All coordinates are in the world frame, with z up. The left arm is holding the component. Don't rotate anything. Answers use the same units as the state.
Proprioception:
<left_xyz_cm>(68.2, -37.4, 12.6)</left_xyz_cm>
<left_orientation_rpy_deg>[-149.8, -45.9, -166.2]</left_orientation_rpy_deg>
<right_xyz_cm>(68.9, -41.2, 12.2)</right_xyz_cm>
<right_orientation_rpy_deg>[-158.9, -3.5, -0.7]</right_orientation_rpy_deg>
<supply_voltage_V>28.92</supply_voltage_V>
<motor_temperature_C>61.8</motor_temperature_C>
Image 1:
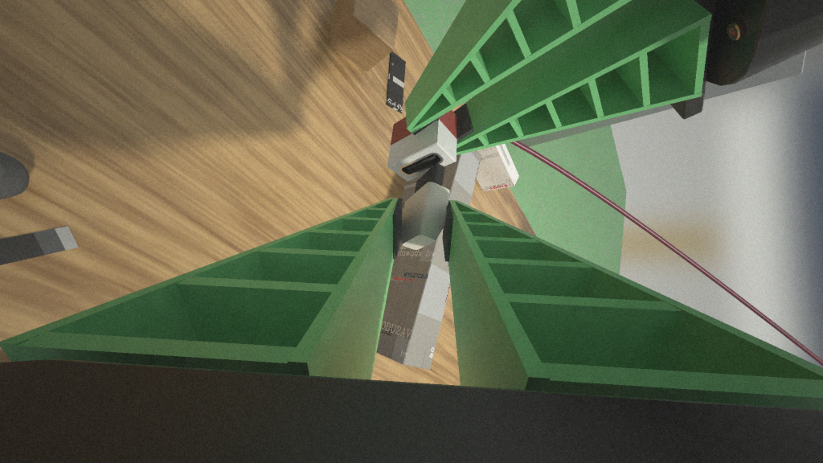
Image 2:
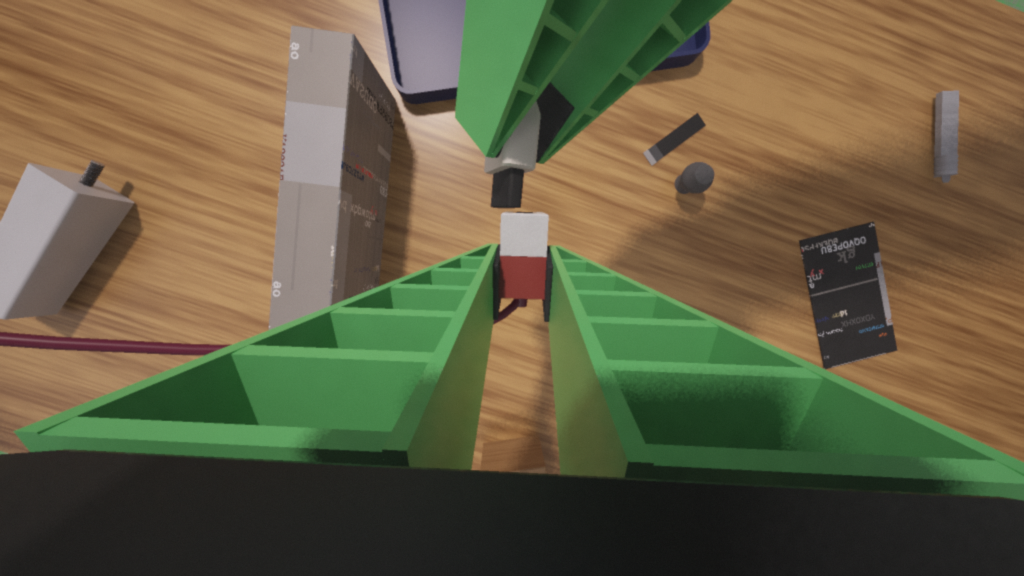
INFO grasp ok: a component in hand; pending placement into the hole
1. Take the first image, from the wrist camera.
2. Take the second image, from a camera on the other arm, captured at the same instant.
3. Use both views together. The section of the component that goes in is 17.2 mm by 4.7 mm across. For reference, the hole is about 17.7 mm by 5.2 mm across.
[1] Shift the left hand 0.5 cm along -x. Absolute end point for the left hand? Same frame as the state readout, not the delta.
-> (67.7, -37.4, 12.6)
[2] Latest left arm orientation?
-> [-149.8, -45.9, -166.2]
